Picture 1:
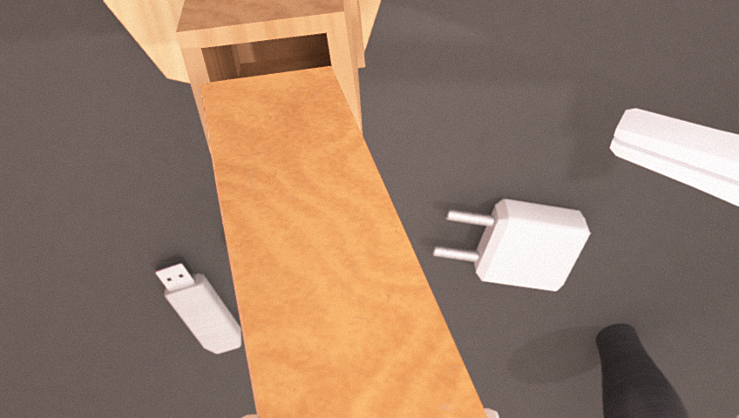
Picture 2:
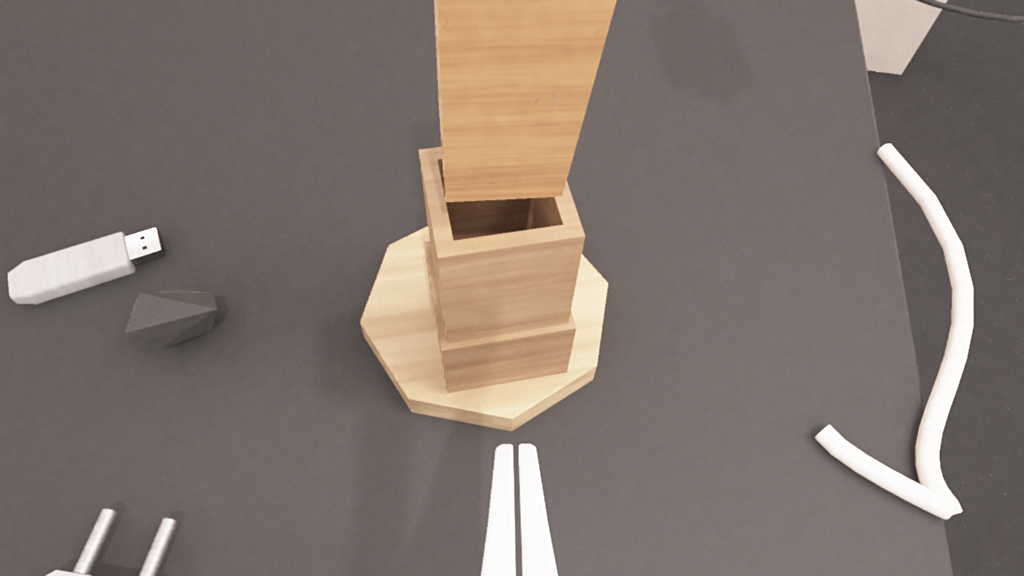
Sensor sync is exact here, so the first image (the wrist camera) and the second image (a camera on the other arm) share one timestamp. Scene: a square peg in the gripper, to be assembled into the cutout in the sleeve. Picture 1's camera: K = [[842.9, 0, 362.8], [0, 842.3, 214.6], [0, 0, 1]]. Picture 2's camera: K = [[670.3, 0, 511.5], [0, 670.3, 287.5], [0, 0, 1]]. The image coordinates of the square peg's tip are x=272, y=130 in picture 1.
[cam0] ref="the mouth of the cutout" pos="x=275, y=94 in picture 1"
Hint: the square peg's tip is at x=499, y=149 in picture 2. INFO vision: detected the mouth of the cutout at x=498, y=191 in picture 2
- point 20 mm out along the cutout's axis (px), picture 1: x=271, y=144
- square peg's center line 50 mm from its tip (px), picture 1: x=316, y=282
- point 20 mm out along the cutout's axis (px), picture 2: x=499, y=134
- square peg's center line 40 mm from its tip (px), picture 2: x=510, y=28
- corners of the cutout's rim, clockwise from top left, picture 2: x=437, y=159, x=538, y=146, x=563, y=224, x=453, y=240
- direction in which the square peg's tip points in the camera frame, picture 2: [-0.07, 0.38, 0.92]
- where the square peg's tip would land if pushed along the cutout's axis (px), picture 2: x=498, y=191
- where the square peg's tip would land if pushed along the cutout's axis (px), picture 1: x=275, y=94
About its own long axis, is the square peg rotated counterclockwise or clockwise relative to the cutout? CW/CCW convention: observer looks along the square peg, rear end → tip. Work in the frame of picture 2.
clockwise
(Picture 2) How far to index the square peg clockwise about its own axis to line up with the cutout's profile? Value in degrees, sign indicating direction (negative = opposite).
-6
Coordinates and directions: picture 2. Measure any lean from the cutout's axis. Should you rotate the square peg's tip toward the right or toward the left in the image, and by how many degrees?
Toward the right, 3°
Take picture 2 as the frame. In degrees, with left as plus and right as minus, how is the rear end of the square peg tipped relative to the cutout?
-3°
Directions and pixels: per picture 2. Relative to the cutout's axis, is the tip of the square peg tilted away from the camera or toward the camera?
away
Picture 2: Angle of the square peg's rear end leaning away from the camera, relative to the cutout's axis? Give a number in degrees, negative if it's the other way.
-11
